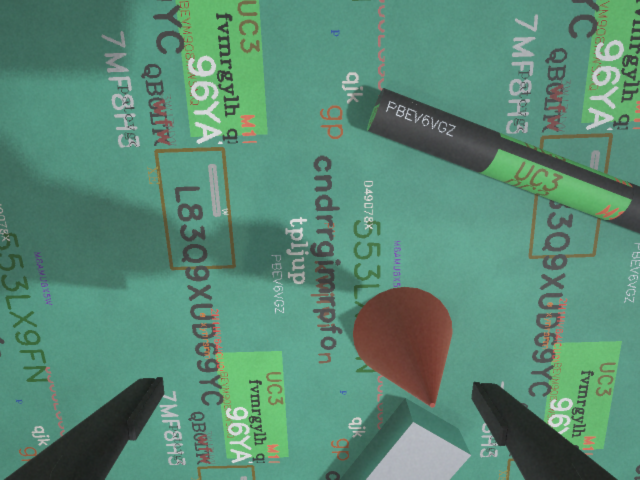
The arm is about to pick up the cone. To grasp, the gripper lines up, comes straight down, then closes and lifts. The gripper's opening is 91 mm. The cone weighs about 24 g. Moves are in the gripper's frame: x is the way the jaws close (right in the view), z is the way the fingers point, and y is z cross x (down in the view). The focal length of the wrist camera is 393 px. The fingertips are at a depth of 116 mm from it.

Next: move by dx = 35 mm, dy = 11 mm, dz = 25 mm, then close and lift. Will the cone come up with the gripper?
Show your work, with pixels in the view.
Open fingertips: [289, 372] and [539, 375]
Their height above the table: 34 mm
Way in: clear.
The fingers overlap it by 15 mm from their tips.
Width at the pads: 13 mm
Once gripped, the pads press on it about 25° from head-on.
Weight: about 24 g
Center of mass: [408, 348], 1 mm horizontally from the middle of where it's gripped
The pads can hold that.
Answer: Yes

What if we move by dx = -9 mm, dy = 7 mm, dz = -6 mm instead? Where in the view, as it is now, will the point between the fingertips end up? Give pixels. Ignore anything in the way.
[284, 421]
